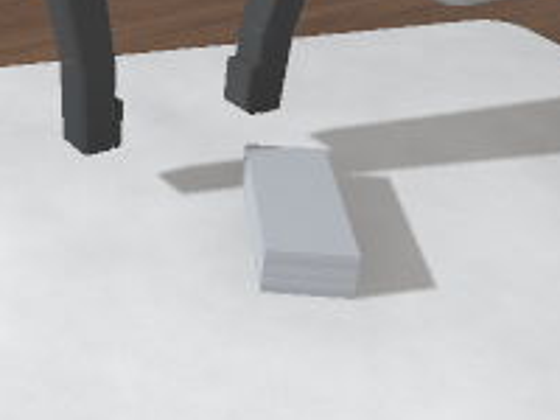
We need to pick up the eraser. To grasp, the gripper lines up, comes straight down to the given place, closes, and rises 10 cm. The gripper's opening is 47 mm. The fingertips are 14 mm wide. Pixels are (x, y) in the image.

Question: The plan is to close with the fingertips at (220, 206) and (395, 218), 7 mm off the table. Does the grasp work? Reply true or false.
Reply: true
